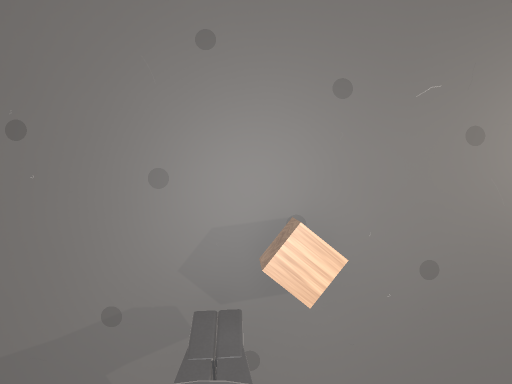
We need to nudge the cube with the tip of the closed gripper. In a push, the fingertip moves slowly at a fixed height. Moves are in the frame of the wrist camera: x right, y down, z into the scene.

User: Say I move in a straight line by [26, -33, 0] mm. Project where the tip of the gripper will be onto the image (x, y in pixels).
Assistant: [289, 234]

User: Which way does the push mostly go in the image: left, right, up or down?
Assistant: up

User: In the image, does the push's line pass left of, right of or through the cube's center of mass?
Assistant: Left of it

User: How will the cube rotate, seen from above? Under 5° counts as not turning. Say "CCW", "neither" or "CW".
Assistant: CW
